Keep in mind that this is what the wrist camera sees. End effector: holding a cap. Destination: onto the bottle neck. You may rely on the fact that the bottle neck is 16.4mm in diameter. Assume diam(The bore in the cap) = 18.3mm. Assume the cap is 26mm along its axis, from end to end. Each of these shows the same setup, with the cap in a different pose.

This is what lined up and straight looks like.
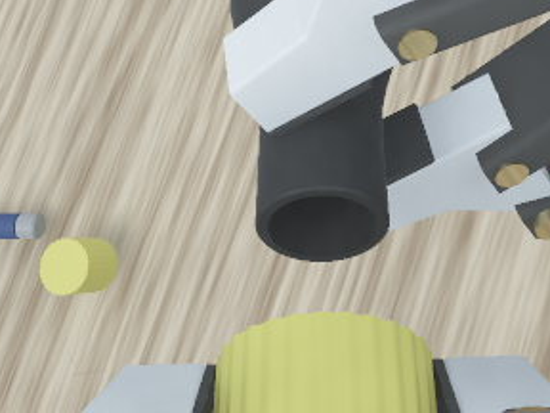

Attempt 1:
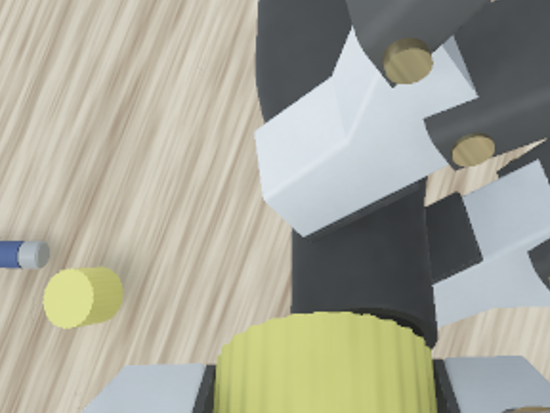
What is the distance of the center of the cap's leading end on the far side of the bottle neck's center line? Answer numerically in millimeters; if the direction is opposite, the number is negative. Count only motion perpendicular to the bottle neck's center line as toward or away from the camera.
-0.8
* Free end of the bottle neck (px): (364, 343)
